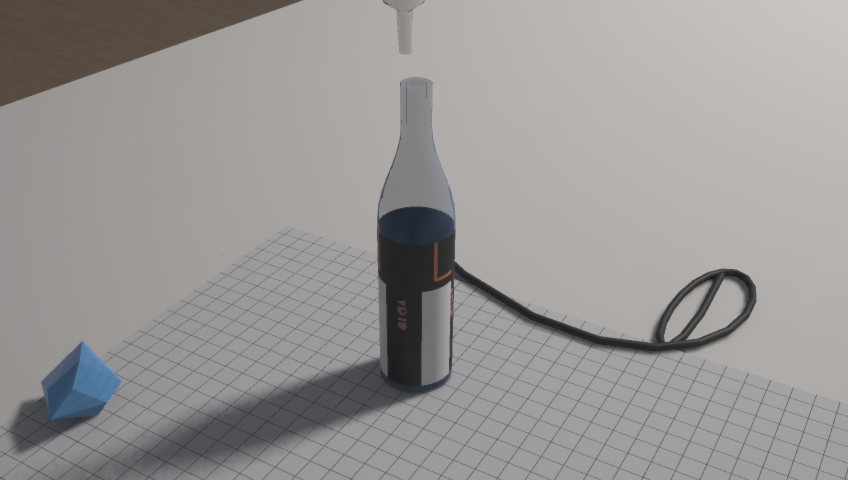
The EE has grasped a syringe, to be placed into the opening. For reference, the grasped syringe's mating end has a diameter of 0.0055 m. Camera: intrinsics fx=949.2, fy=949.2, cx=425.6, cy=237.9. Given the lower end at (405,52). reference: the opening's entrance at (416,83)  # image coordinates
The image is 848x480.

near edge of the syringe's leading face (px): (405,54)
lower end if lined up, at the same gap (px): (416,52)

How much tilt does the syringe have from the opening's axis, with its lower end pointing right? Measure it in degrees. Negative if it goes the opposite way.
1.3
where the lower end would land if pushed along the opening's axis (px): (406,82)

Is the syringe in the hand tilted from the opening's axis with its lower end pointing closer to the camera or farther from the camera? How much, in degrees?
2.2° farther

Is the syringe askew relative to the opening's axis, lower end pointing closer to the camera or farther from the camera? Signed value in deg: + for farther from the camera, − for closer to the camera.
2.2

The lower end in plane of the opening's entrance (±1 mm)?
no
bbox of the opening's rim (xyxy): [406, 79, 426, 86]

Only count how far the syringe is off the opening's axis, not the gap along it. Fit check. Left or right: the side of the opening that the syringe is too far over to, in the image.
Left

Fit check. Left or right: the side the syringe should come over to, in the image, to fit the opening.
Right
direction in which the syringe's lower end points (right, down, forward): [0.02, 0.84, 0.54]
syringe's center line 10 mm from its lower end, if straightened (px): (405,22)
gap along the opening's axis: 10.7 mm
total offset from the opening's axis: 3.4 mm
